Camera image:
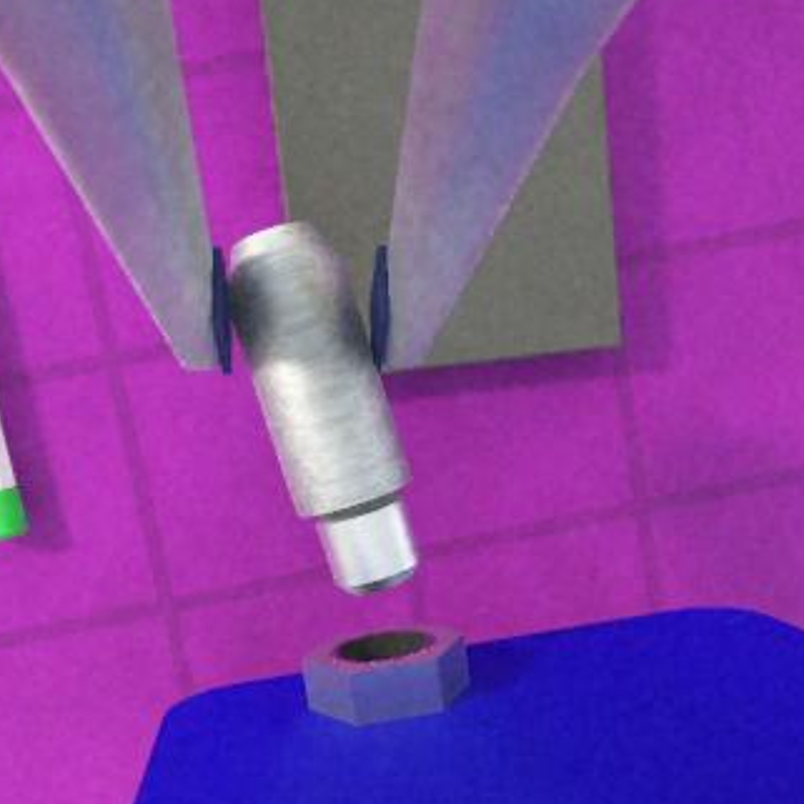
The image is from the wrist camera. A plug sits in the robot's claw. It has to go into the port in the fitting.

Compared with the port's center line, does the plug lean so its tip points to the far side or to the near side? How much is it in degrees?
Far side, 0.8°

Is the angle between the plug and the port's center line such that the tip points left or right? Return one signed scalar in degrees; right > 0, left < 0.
9.4

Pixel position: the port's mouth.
(382, 646)

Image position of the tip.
(382, 582)

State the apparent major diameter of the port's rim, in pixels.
93 px

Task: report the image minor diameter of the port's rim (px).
26 px

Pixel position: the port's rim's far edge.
(381, 634)

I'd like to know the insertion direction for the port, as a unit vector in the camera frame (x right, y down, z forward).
[0.15, 0.98, 0.14]

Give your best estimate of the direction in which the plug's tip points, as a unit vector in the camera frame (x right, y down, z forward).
[0.31, 0.94, 0.14]

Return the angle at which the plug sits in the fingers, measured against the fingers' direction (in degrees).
67.4°

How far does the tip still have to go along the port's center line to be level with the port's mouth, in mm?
10.0 mm

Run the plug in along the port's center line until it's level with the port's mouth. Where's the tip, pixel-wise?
(391, 644)
